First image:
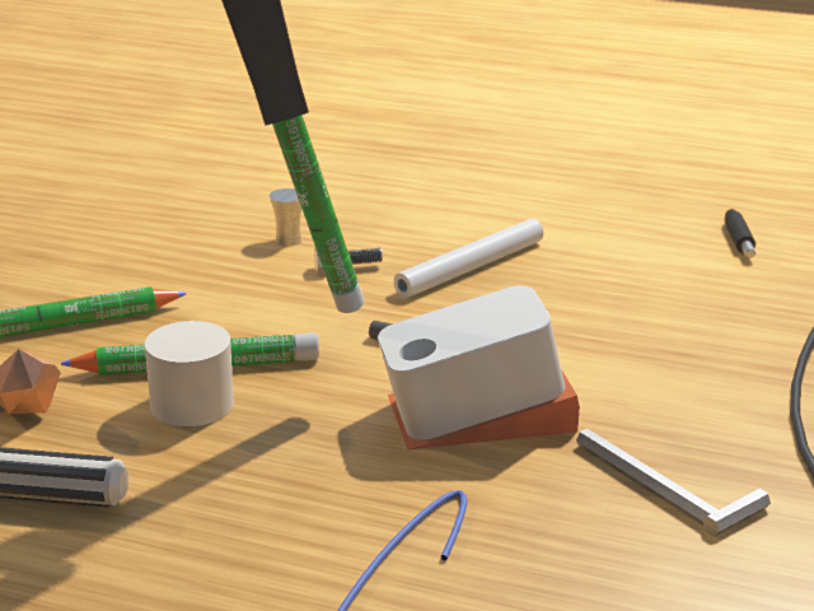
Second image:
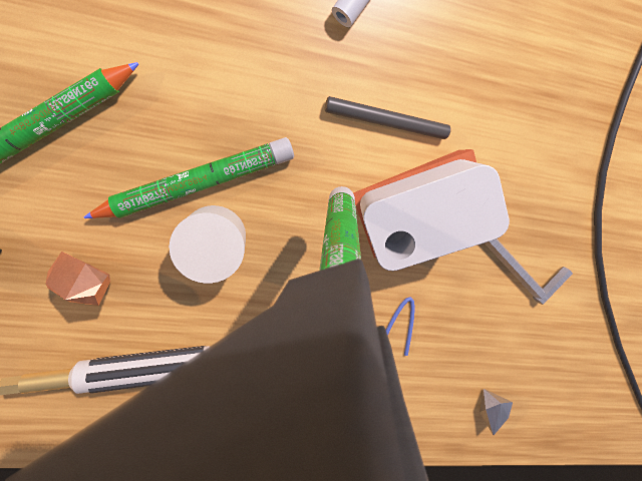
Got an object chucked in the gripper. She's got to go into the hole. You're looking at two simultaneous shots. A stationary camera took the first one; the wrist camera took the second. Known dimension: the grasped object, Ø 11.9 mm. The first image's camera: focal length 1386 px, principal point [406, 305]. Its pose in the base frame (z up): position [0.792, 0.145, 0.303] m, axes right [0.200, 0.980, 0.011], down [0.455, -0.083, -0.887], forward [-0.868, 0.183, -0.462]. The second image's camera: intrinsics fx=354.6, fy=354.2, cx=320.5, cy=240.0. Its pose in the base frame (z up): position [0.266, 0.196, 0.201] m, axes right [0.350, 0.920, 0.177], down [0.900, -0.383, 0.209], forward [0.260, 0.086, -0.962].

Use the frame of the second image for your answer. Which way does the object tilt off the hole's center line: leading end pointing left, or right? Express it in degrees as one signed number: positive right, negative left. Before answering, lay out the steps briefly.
Leading end at [341, 198]
50 mm back along its center line: [341, 240]
If it were straight, that would be at [341, 226]
The difference has a component of 0.3 px left
At about 3.02 px/mm, that's 0.3 / 3.02 = 0.1 mm
Its back end leans asin(0.1 / 50) = 0° that way
Answer: 0
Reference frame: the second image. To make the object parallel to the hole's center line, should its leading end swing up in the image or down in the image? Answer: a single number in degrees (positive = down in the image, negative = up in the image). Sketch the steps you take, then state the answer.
Leading end at [341, 198]
50 mm back along its center line: [341, 240]
If it were straight, that would be at [341, 226]
The difference has a component of 14.1 px down in the image
At about 2.89 px/mm, that's 14.1 / 2.89 = 4.9 mm
Its back end leans asin(4.9 / 50) = 6° that way, so its leading end points up in the image
Answer: 6
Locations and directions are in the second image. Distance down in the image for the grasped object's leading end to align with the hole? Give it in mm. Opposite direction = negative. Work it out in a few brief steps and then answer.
Leading end at [341, 198], hole at [400, 245]
Gap along the axis ≈ 8.7 mm
Pushed straight in, it lands at [341, 195]
Its miss has a component of 49.4 px up in the image
Scale that way ≈ 1.96 px/mm
Offset = 49.4 / 1.96 = 25.2 mm
Answer: 25.2
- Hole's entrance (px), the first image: [417, 349]
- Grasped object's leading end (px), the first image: [351, 305]
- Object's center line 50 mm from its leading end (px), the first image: [316, 205]
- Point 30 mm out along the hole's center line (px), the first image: [399, 284]
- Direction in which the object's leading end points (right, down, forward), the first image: [0.25, 0.78, 0.57]
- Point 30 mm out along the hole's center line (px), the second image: [411, 267]
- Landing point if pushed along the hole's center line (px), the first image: [356, 323]
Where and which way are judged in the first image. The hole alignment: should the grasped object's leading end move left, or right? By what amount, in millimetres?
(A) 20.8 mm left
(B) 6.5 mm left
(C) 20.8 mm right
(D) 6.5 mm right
C
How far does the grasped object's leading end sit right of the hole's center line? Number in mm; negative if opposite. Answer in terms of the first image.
-20.8
